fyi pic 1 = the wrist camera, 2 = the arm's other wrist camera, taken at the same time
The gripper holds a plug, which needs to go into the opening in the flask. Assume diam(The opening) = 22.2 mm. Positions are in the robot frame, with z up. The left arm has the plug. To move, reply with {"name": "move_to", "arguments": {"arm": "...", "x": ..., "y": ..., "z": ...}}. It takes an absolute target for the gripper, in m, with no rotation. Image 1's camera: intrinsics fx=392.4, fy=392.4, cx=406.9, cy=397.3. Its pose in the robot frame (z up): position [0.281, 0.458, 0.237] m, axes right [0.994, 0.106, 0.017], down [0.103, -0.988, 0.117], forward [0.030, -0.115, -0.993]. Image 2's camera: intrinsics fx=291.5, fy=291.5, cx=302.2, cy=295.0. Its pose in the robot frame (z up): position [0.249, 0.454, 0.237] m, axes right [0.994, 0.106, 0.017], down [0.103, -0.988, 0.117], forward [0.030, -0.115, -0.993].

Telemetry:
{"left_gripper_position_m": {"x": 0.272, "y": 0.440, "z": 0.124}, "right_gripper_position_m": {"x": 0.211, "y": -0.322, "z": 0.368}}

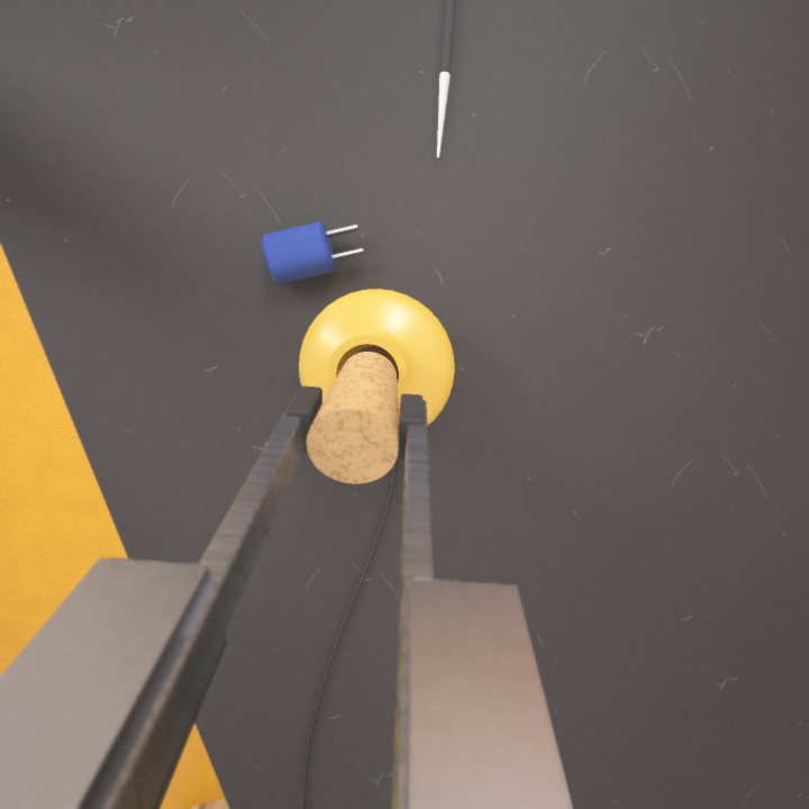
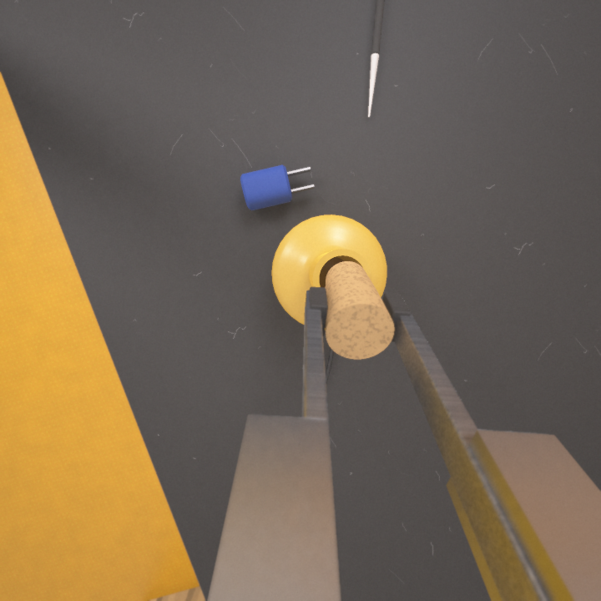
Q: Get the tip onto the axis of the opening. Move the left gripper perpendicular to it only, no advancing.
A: {"name": "move_to", "arguments": {"arm": "left", "x": 0.271, "y": 0.440, "z": 0.124}}
